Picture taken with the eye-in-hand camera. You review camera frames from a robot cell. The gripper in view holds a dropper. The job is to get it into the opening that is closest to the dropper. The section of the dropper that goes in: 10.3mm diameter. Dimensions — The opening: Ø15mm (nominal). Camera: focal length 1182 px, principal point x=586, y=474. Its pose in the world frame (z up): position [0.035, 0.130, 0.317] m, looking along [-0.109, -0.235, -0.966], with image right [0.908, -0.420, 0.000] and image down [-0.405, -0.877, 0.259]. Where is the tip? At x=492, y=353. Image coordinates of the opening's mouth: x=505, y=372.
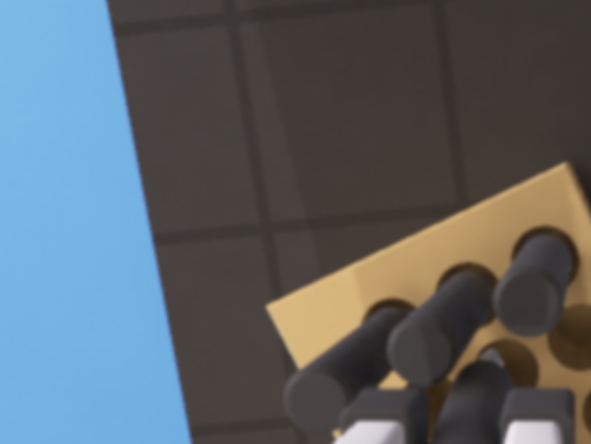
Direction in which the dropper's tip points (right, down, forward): [-0.04, -0.26, 0.97]

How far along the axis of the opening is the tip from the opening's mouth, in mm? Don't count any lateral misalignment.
Can't tell exactly from nearly end-on: about 0 to 20 mm. A look from the side would settle it.
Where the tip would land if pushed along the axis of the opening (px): x=495, y=348

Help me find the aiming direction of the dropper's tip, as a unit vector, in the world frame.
[-0.03, 0.02, -1.00]

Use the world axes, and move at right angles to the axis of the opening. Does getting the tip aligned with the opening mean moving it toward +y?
No

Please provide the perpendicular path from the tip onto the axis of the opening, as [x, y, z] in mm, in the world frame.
[-0.2, -5.8, 0.0]

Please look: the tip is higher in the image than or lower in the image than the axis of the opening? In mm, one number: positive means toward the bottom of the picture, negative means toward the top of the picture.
-5.3

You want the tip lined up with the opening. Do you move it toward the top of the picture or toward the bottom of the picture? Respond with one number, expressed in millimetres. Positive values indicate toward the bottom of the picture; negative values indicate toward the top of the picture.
5.3

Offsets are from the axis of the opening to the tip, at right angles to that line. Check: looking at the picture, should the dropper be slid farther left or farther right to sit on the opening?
Farther right
